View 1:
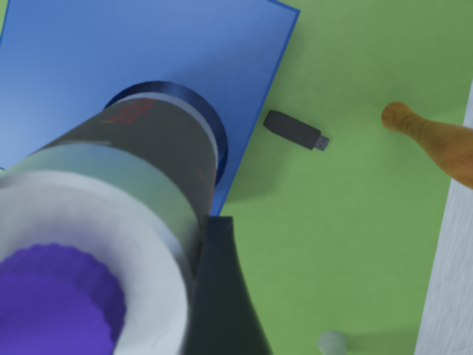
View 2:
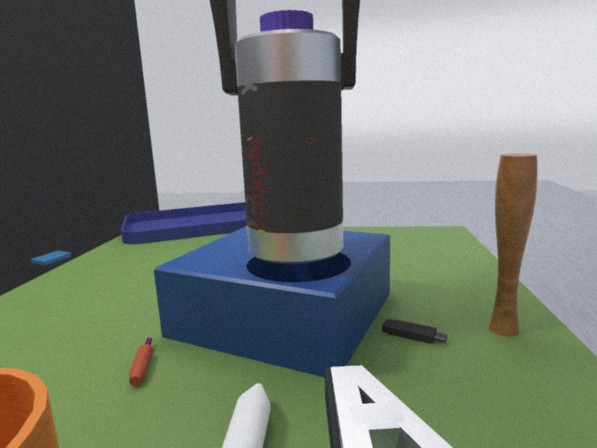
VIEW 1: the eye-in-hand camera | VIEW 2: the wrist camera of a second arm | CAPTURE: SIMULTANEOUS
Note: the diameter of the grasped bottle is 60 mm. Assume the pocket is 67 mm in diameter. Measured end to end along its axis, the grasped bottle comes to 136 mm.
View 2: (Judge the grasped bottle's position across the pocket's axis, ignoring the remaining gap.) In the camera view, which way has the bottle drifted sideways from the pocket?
To the left
